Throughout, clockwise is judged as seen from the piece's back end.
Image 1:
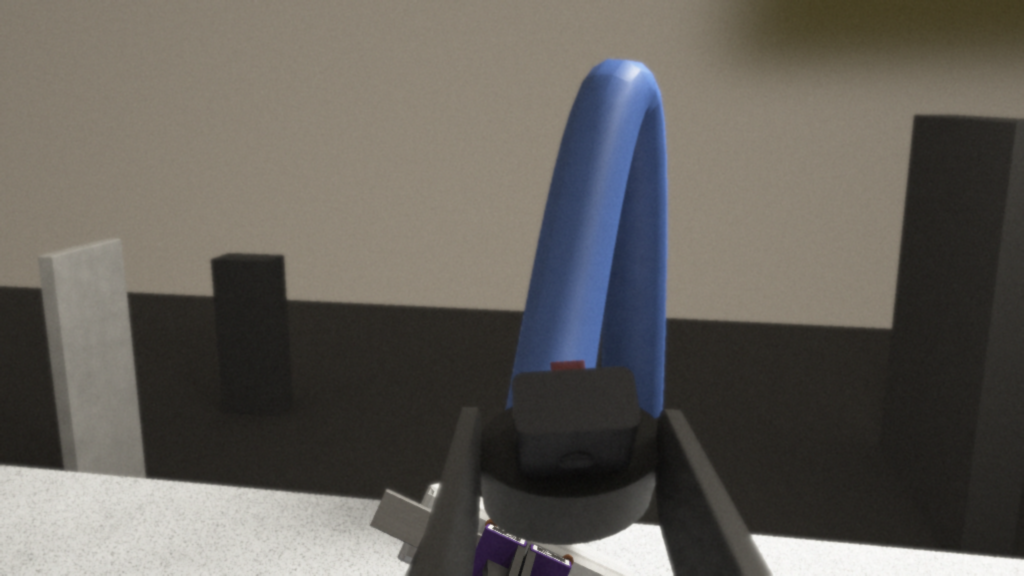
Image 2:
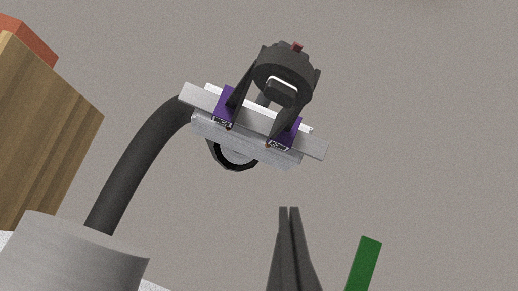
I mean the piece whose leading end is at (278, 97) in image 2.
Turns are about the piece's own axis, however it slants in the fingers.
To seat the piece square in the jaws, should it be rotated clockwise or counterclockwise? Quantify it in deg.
Clockwise, 5°
